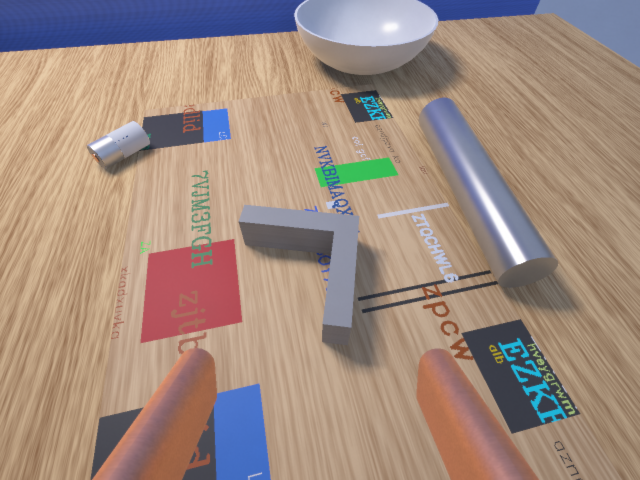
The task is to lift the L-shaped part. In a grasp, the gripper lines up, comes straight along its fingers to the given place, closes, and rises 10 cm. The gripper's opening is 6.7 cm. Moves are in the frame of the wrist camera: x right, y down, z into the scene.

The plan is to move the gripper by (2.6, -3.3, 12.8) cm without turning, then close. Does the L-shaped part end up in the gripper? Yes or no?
Yes

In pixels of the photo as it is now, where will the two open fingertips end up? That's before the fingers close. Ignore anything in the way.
(308, 258) and (402, 259)

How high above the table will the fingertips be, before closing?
2.5 cm

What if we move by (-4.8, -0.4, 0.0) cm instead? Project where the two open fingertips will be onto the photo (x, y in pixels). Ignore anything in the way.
(72, 367) and (273, 368)

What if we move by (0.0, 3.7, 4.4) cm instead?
(245, 419) and (390, 419)

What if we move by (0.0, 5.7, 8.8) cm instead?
(261, 413) and (374, 413)

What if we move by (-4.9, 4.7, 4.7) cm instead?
(143, 438) and (285, 438)
